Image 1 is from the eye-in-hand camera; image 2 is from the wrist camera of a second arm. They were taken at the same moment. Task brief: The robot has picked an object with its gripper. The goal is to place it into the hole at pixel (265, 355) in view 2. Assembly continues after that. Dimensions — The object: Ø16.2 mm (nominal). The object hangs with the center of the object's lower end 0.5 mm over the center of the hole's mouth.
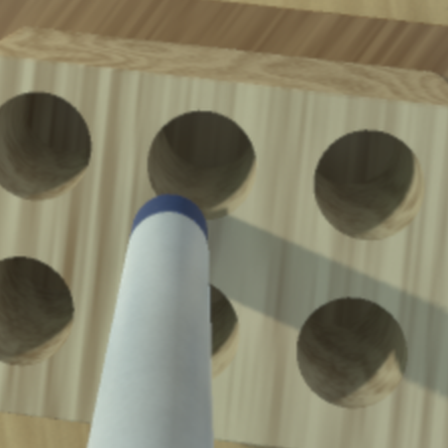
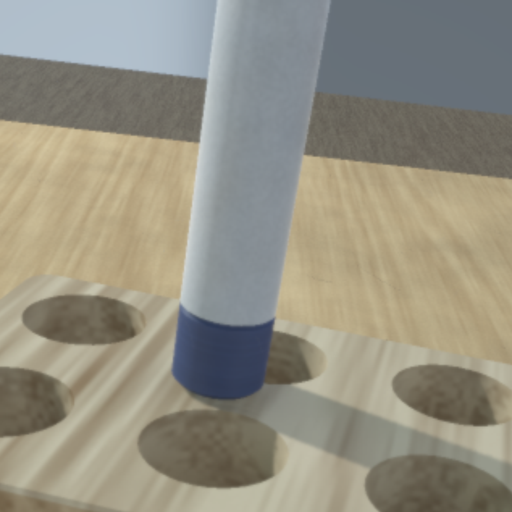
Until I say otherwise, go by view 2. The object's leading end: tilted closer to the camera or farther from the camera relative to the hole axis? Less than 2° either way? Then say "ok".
ok
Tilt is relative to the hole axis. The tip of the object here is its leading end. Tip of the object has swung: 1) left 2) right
1
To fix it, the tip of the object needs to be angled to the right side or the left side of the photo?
It needs to be angled to the right side.
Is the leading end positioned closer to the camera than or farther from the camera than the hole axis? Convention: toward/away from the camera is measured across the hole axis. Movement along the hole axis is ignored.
closer
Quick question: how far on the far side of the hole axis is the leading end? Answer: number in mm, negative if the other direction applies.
-13.2
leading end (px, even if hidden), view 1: [169, 230]
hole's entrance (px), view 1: [201, 165]
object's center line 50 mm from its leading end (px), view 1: [161, 322]
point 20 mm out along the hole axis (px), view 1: [197, 191]
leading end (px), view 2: [217, 379]
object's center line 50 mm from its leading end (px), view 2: [260, 89]
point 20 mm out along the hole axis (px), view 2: [278, 253]
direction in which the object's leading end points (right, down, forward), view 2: [-0.16, 0.87, 0.46]
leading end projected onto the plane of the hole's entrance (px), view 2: [216, 382]
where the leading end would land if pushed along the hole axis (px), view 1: [170, 230]
